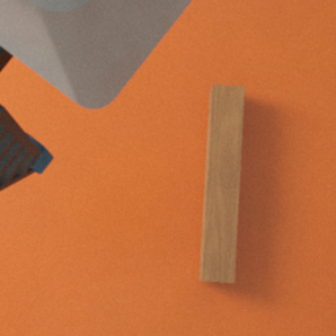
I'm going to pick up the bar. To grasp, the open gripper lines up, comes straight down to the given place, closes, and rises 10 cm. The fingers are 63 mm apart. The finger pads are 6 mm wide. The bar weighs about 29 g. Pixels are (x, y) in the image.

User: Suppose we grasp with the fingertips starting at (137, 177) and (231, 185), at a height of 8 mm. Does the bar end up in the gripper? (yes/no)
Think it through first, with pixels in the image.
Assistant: Way in: a finger hits the bar at (235, 177).
Answer: no
